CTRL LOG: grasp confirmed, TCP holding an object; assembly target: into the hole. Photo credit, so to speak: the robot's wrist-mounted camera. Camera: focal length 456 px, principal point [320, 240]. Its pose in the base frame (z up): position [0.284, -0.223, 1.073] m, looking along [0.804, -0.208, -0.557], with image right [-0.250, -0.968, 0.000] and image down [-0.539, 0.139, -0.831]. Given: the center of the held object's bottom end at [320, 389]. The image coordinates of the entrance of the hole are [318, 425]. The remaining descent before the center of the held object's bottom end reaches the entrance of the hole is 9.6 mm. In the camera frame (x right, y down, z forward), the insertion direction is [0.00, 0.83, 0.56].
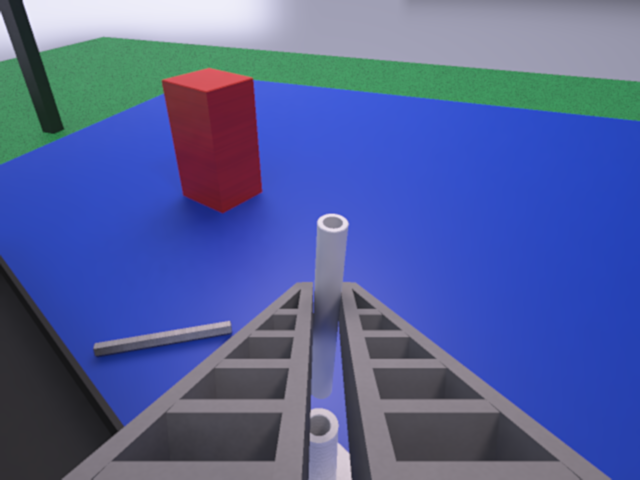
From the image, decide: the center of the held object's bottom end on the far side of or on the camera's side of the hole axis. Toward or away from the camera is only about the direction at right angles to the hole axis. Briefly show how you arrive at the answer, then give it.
Leading end at [320, 389], hole at [318, 425]
Gap along the axis ≈ 9.6 mm
Pushed straight in, it lands at [320, 406]
Its miss has a component of 18.6 px away from the camera
Scale that way ≈ 2.49 px/mm
Offset = 18.6 / 2.49 = 7.5 mm
Answer: Far side

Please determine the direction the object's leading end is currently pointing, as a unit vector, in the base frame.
[0.09, 0.02, -1.00]

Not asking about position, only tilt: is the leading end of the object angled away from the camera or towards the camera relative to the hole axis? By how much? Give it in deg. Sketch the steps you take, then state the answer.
If it were straight, the object would be seen about 38° from end-on
It's seen about 33° from end-on
Its upper end leans 38 - 33 = 5° towards the camera, so its leading end points away from the camera
Answer: Away, 5°

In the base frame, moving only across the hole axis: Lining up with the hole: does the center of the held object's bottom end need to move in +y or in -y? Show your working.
Move right ≈ -0.7 mm, along [-0.25, -0.97, 0.00]
Move away from the camera ≈ -7.5 mm, along [0.97, -0.25, 0.00]
y: -0.7 × -0.97 + -7.5 × -0.25 = 2.6 mm
Answer: +y

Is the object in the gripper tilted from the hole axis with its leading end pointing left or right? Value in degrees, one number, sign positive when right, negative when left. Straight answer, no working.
-2

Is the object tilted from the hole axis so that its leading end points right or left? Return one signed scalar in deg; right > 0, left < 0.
-2

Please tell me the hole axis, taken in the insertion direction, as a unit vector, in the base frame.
[0.00, 0.00, -1.00]

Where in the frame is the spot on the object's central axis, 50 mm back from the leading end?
[328, 285]

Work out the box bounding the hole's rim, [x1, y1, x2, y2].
[307, 414, 330, 435]

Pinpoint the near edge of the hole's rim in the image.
[318, 435]

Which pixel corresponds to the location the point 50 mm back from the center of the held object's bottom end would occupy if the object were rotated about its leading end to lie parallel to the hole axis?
[321, 275]
